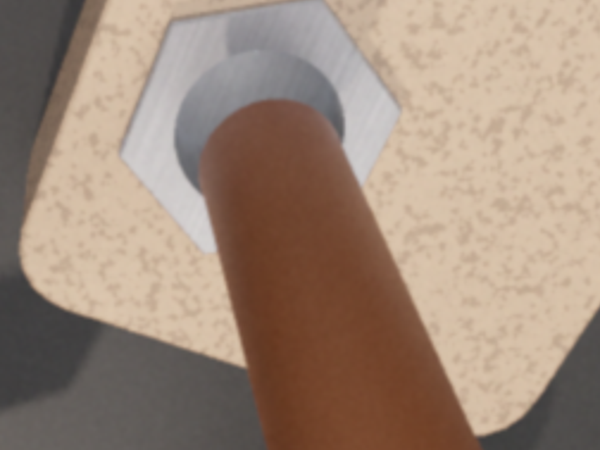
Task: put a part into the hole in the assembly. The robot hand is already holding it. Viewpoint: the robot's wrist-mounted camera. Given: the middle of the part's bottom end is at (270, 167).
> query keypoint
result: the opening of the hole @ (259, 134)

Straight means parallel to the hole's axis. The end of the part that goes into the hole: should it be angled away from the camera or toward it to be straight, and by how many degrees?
Away from the camera, 2.7°

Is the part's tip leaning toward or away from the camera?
It's leaning toward the camera.

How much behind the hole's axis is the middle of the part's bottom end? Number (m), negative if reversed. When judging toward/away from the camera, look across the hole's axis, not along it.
0.000

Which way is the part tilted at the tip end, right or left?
Left

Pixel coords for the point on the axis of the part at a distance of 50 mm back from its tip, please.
(349, 391)

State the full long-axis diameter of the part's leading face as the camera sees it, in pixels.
147 px

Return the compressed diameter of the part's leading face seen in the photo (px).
129 px

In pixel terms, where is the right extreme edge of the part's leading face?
(341, 147)

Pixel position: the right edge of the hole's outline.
(343, 112)

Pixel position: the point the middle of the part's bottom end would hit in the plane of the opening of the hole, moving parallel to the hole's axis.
(262, 133)

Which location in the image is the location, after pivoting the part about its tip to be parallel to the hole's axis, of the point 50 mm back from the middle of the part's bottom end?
(319, 378)

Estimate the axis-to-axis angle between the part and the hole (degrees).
4.0°
